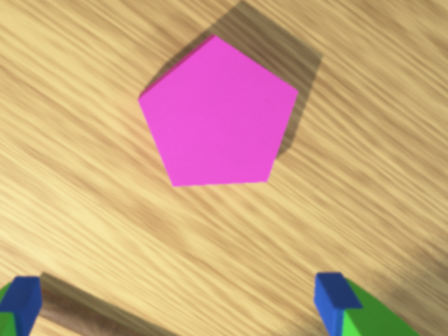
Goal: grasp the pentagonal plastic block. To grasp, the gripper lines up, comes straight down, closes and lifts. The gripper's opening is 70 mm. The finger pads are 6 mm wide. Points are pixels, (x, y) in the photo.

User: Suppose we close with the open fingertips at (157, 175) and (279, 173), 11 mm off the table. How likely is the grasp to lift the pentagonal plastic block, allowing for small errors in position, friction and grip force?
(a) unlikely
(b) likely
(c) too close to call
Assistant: b
